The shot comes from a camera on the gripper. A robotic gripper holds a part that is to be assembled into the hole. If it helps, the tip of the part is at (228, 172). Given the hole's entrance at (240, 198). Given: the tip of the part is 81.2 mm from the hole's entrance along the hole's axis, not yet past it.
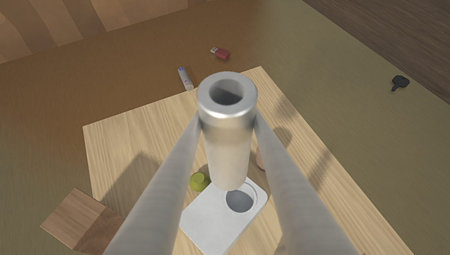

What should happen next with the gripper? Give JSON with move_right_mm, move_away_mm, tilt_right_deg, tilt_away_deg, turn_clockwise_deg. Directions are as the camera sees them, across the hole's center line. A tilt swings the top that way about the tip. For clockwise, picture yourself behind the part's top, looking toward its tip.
{"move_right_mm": 12.7, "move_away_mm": 5.2, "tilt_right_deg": 0, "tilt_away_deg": 0, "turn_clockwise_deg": 0}
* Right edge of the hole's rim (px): (254, 199)
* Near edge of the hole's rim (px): (239, 212)
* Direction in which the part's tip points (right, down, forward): [0.02, 0.57, 0.82]
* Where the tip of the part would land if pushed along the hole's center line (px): (228, 202)
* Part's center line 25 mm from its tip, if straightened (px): (228, 159)
